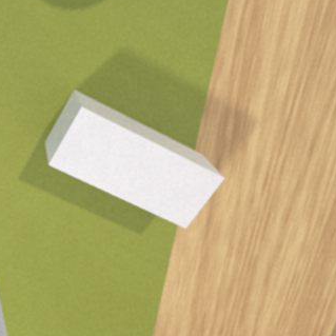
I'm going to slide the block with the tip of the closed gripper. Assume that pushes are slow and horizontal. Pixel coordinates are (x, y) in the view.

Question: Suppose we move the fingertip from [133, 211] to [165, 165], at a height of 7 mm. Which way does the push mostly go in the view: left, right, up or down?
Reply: up

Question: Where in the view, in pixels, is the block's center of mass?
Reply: [130, 159]

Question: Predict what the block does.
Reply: It slides, and turns counterclockwise by about 30° (seen from above).
